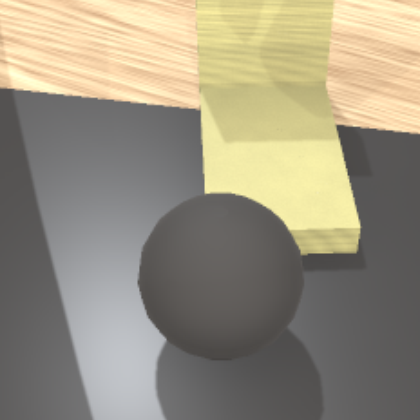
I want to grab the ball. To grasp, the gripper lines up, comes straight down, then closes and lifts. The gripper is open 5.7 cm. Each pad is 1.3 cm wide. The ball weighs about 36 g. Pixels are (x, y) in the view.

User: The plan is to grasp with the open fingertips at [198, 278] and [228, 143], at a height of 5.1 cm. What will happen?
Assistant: The fingers miss it, and close on air.
